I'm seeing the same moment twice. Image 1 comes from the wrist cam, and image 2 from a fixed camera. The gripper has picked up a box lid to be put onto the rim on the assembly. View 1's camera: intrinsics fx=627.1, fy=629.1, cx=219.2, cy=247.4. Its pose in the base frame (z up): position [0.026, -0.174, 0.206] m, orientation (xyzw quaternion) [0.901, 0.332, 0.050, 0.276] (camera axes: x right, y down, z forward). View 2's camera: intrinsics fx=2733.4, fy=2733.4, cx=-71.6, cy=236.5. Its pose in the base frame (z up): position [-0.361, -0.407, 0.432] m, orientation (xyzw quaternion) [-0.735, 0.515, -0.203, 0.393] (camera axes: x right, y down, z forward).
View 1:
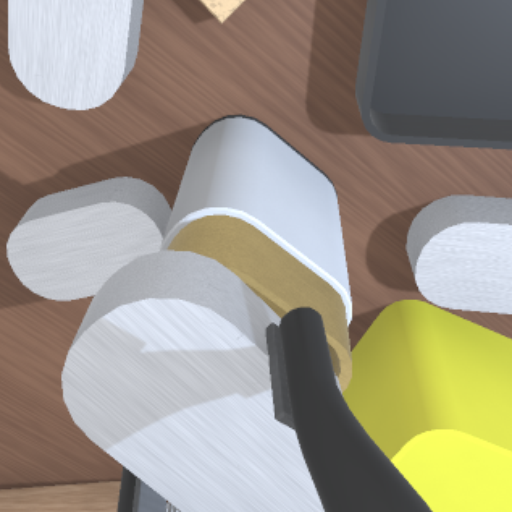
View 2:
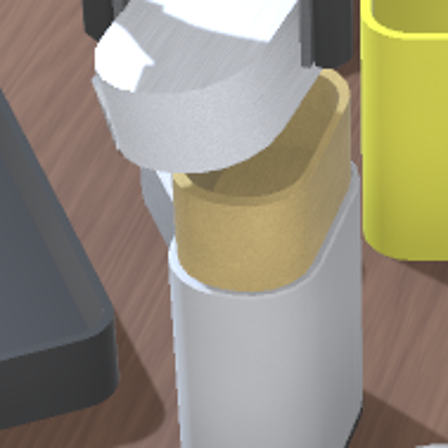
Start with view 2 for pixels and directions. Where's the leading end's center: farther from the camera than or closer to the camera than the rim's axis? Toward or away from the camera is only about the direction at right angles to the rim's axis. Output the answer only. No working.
closer

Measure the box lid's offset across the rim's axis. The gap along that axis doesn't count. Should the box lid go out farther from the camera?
Yes

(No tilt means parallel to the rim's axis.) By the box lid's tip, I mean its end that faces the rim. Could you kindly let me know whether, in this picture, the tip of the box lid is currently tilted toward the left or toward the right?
The tip is tilted toward the right.

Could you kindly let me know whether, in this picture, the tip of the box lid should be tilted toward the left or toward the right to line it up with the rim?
The tip should be tilted toward the left.

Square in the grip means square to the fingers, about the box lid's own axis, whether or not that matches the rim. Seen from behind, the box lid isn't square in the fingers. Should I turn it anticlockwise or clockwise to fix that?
anticlockwise

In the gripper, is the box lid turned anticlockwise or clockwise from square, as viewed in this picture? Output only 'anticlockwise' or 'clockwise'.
clockwise

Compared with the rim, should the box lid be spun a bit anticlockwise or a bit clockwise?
anticlockwise
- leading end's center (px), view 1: (217, 369)
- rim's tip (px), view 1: (252, 344)
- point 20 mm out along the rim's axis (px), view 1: (247, 406)
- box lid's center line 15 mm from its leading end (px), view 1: (214, 414)
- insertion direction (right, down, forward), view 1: [0.09, -0.53, 0.84]
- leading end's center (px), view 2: (229, 84)
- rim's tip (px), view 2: (261, 129)
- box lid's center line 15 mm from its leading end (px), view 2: (214, 24)
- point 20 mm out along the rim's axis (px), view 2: (258, 51)
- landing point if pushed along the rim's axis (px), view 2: (233, 157)
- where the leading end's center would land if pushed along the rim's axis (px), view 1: (225, 314)
